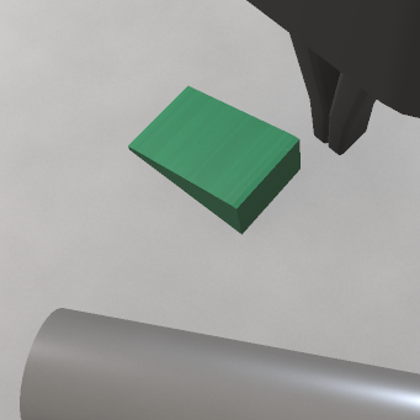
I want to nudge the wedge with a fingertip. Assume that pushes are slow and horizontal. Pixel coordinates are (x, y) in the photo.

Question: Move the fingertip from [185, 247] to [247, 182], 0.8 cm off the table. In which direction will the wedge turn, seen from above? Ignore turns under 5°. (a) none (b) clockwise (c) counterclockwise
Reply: c
